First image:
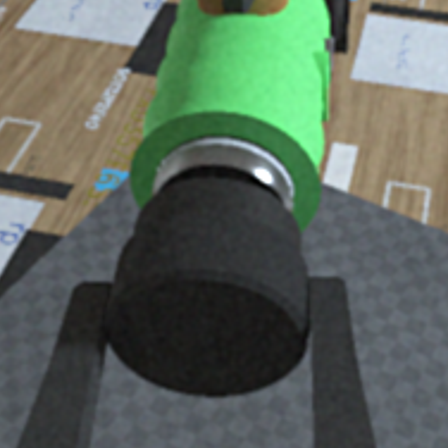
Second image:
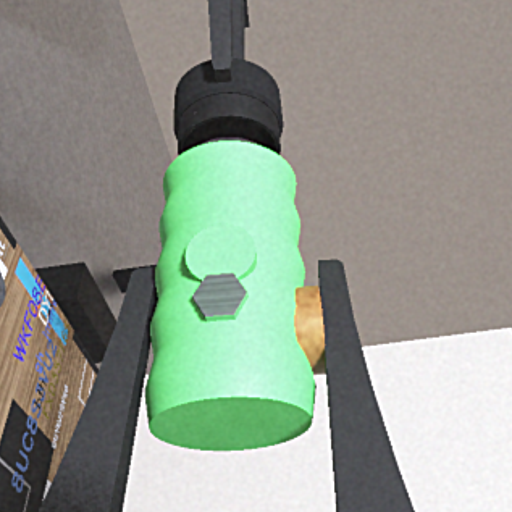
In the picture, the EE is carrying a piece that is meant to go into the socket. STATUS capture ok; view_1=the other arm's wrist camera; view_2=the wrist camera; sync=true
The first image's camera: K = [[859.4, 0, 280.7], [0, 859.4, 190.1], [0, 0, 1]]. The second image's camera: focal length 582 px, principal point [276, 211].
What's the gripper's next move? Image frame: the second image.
It's lined up and straight, so slide it straight in.
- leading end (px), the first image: [220, 215]
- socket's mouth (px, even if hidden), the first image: [218, 238]
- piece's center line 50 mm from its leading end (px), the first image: [245, 68]
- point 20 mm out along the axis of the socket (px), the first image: [226, 167]
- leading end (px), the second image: [229, 168]
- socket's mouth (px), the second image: [229, 152]
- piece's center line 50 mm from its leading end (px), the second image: [230, 319]
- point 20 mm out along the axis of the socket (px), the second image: [231, 204]
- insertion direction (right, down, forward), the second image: [-0.07, -0.80, 0.59]
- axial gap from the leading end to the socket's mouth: 6.3 mm
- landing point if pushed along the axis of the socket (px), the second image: [229, 152]
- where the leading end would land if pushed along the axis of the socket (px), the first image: [217, 239]

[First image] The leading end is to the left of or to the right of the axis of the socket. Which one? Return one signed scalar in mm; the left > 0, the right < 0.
0.1
